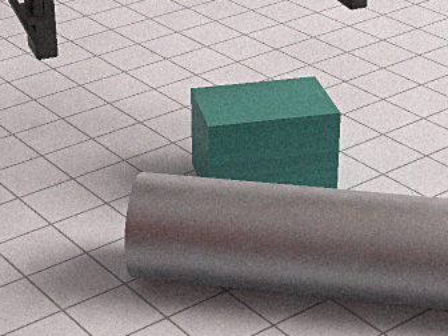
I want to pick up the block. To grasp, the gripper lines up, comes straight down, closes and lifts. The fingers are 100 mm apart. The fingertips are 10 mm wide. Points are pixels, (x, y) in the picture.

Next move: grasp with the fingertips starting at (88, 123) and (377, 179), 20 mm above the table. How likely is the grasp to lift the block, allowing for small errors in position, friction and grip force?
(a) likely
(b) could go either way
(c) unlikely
c
